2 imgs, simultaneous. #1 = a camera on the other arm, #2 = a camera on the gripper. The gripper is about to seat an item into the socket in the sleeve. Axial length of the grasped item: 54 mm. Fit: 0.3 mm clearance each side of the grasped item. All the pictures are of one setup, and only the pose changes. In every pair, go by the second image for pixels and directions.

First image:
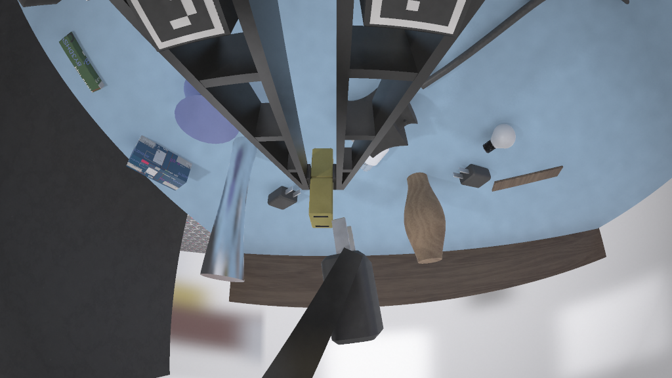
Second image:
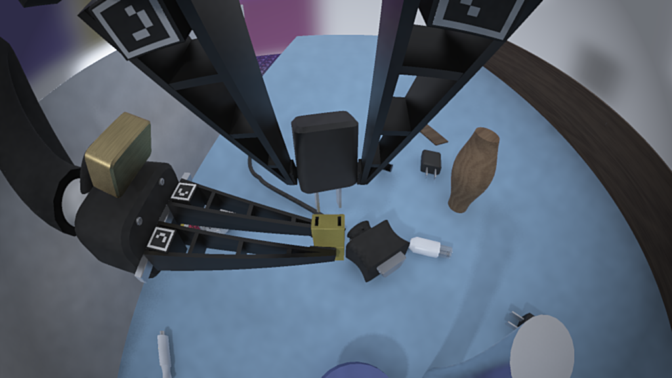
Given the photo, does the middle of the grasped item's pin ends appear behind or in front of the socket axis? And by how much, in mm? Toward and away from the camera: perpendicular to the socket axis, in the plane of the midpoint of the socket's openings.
10 mm behind
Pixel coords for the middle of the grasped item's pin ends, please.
[328, 207]
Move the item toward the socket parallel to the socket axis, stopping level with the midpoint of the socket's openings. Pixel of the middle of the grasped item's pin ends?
[328, 207]

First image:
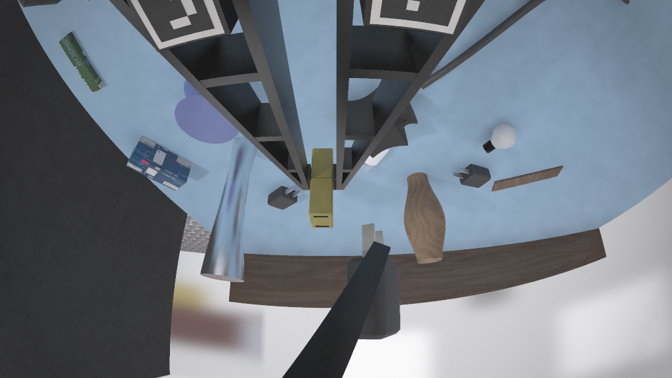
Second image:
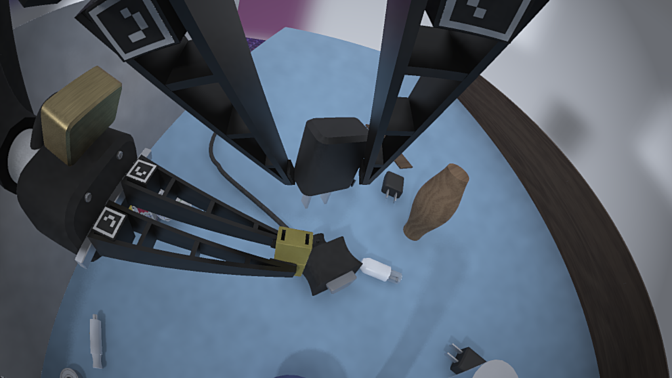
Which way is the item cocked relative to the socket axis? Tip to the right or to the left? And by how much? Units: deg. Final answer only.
1° left
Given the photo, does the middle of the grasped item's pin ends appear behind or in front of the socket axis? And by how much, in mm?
27 mm behind
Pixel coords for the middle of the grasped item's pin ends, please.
[313, 202]
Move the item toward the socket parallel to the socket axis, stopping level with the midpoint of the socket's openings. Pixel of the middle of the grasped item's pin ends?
[313, 202]

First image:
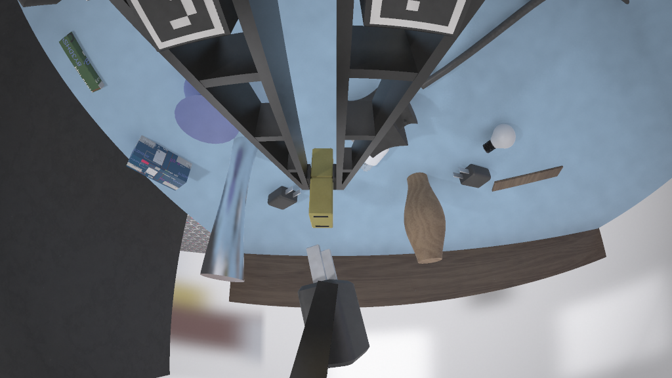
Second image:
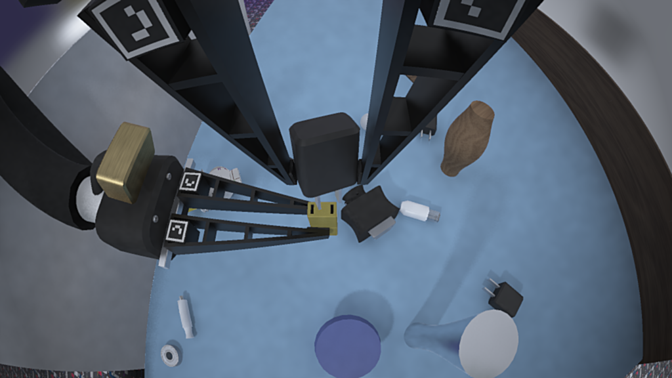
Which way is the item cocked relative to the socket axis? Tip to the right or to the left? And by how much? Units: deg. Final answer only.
2° left
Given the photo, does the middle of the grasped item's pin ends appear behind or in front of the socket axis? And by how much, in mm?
2 mm in front
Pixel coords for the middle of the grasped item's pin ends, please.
[328, 202]
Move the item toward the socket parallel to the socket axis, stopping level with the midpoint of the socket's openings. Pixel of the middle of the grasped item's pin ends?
[329, 211]

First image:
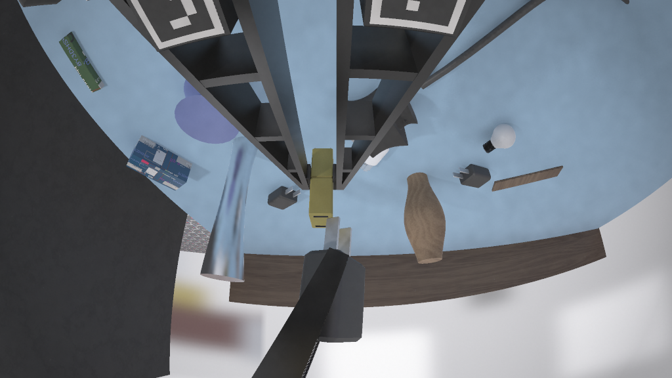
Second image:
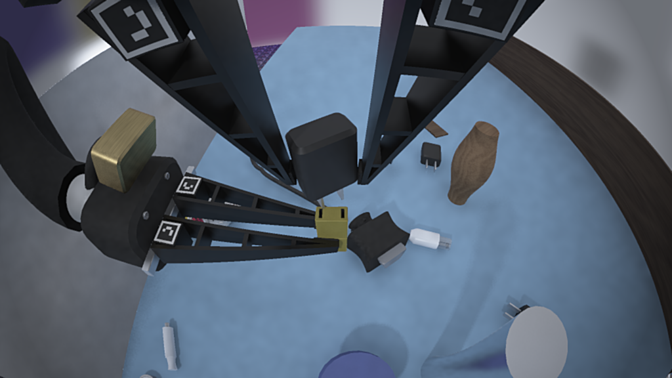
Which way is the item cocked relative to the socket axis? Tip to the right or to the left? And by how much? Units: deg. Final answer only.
4° right
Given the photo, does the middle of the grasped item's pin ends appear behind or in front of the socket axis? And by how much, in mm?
9 mm behind
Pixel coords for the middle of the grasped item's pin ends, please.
[331, 200]
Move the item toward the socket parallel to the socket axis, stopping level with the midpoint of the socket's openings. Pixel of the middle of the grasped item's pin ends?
[331, 201]
